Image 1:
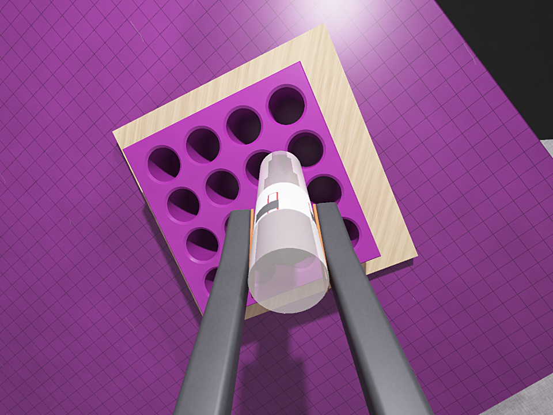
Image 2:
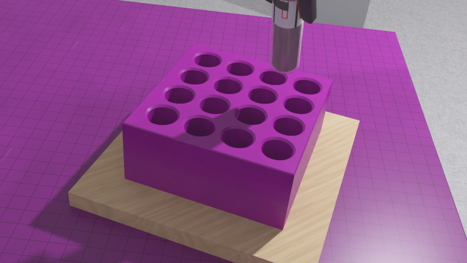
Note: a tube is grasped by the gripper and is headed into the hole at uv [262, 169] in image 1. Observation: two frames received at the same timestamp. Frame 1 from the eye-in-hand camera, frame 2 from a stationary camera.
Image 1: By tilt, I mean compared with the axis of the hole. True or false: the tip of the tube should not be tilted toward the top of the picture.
True
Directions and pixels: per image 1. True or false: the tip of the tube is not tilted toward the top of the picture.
False
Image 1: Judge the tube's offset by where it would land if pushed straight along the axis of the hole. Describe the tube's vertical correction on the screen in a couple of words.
Move it down
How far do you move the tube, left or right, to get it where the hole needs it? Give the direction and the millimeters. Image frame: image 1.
18.2 mm left
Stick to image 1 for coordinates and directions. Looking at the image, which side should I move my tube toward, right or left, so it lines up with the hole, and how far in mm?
Left, 18.2 mm
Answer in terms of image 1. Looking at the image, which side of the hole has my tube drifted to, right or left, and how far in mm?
Right, 18.2 mm
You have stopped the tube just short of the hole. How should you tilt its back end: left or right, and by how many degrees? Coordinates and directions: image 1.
Left, 6.6°
